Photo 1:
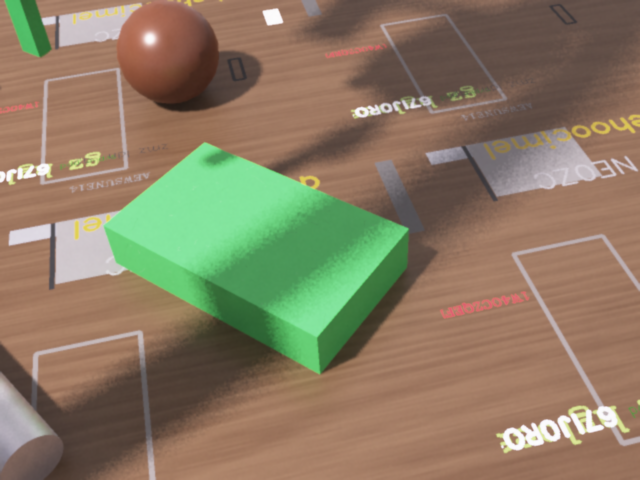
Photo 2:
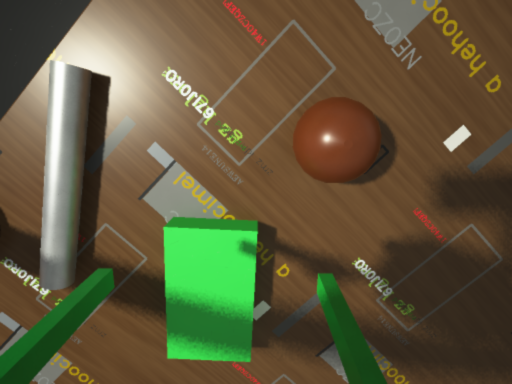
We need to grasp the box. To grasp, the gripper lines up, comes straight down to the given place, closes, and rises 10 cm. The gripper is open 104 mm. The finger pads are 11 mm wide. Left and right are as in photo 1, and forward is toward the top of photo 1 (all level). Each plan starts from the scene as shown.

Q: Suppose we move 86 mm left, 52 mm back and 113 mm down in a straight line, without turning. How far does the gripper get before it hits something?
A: About 134 mm

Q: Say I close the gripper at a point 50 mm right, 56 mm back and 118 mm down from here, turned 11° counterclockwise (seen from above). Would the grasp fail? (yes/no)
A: no

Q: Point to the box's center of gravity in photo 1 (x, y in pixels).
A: [256, 246]

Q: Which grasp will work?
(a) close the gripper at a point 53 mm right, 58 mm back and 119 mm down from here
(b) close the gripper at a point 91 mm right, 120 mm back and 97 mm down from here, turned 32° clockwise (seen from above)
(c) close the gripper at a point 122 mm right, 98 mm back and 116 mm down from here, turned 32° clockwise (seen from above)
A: (a)

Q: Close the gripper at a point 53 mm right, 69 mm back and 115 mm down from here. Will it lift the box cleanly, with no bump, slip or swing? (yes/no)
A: yes

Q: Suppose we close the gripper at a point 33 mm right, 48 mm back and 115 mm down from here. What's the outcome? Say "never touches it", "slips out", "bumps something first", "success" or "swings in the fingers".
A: success

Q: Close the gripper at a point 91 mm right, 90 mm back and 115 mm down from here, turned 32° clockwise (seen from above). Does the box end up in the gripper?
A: No

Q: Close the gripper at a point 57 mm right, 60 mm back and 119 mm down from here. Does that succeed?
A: Yes

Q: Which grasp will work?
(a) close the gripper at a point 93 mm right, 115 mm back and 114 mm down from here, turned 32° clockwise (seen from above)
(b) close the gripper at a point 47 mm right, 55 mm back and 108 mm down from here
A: (b)
